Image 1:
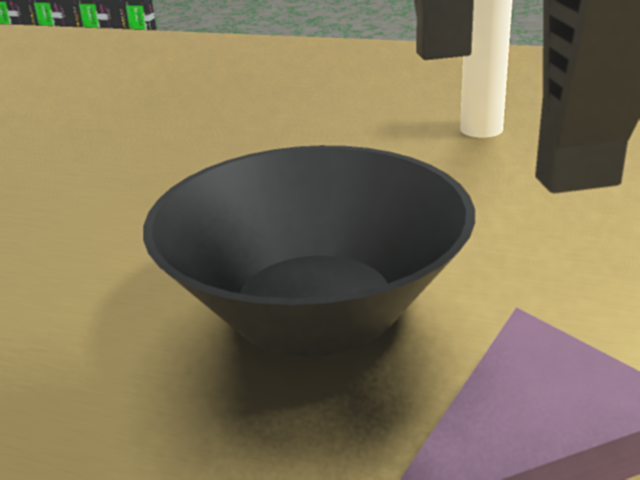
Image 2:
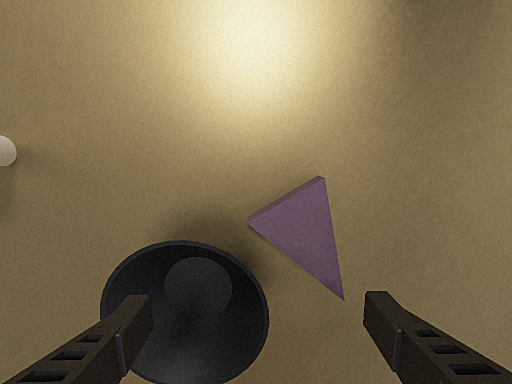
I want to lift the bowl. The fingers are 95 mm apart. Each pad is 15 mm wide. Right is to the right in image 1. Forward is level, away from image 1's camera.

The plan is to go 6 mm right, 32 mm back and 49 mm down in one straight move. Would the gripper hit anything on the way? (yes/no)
no
